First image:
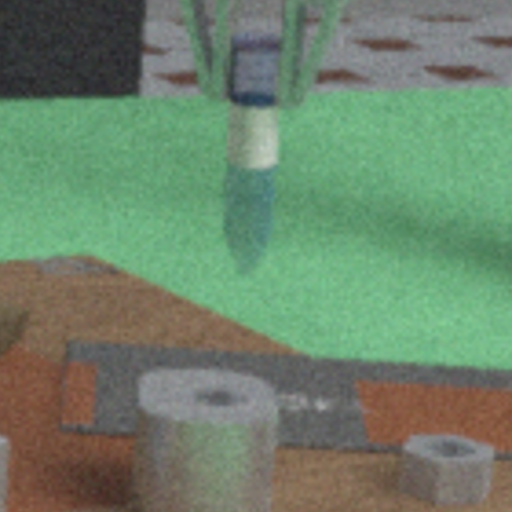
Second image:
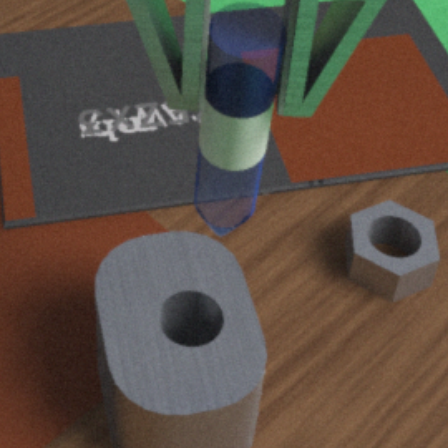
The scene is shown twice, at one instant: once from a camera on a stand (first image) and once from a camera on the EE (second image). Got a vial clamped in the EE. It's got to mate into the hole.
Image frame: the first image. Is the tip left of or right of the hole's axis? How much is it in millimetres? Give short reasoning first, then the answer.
Tip at (244, 273), hole at (218, 397)
Gap along the axis ≈ 28.3 mm
Pushed straight in, it lands at (234, 401)
Its miss has a component of 16.9 px right
Scale that way ≈ 4.63 px/mm
Offset = 16.9 / 4.63 = 3.7 mm
=> Right, 3.7 mm

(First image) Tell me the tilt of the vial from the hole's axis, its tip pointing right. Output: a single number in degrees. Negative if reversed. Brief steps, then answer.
Tip at (244, 273)
50 mm back along its center line: (257, 46)
If it were straight, that would be at (263, 37)
The difference has a component of 5.1 px left
At about 4.87 px/mm, that's 5.1 / 4.87 = 1.0 mm
Its rear end leans asin(1.0 / 50) = 1° that way, so its tip points right
=> 1

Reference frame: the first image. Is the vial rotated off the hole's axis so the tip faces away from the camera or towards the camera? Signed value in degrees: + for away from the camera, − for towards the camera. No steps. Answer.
9

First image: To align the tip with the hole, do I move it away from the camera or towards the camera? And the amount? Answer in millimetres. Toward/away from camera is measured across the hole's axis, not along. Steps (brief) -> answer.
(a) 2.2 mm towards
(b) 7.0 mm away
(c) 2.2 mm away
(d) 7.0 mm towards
The first image: tip at (244, 273), hole at (218, 397)
The second image: tip at (220, 229), hole at (191, 318)
Let g be the gap along the axis, d the offset away from the first image's camera, and s the offset to the right in the first image
s ≈ 3.6 mm
In the first image it looks 26.6 mm out along the axis: 0.96 g + 0.28 d = 26.6
In the second image it looks 15.1 mm out along the axis: 0.57 g + 0.8 d + 0.19 s = 15.1
Solving: g = 28.3 mm, d = -2.2 mm
=> c
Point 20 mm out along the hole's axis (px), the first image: (225, 307)
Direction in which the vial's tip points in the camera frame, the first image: [-0.04, 0.86, 0.51]
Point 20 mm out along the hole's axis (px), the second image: (195, 252)
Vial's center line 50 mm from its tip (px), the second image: (246, 36)
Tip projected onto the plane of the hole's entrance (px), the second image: (211, 325)

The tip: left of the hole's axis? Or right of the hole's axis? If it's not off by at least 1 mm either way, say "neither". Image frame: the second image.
Right

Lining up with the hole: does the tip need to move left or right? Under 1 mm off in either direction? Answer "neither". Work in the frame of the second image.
Left
